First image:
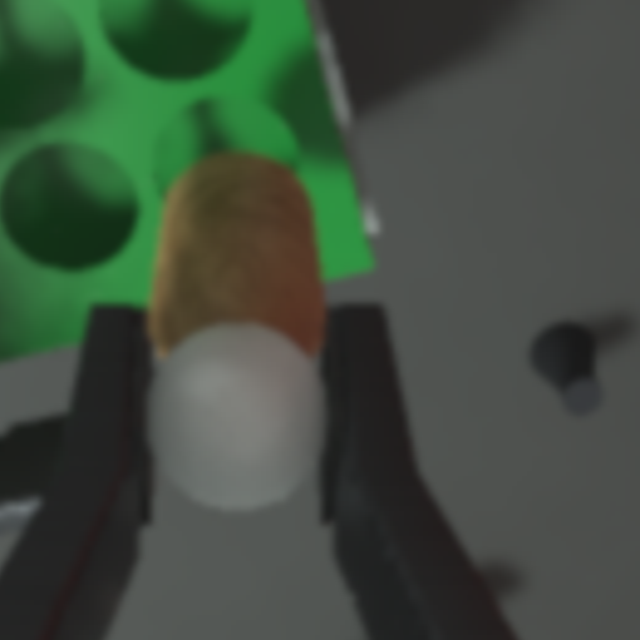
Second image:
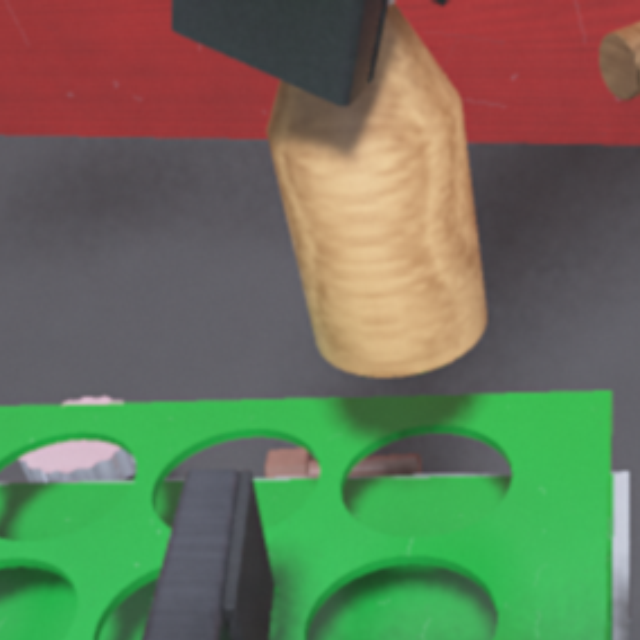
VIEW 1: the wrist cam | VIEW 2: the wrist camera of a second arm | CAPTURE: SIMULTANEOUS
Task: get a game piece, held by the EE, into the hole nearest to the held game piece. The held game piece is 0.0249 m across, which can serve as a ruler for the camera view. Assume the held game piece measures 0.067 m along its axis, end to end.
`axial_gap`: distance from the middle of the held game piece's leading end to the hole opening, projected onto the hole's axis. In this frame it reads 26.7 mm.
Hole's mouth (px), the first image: (225, 165)
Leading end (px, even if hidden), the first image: (239, 220)
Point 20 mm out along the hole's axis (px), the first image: (225, 210)
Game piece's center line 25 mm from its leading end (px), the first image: (238, 294)
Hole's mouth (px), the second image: (425, 478)
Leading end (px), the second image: (401, 327)
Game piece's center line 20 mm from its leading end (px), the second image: (379, 203)
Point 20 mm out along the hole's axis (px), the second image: (409, 375)
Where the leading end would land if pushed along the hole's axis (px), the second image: (423, 468)
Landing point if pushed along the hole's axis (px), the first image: (237, 158)

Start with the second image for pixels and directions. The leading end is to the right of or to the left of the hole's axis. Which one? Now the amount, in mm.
0 mm

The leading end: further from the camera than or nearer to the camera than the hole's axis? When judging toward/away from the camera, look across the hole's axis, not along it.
Further

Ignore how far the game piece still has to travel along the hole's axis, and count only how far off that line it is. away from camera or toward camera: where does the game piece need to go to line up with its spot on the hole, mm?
toward camera, 3 mm

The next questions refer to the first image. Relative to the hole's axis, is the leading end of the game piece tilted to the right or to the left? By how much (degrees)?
Right, 1 degree

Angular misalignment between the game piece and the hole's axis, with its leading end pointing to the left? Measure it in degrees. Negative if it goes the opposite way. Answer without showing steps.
-1
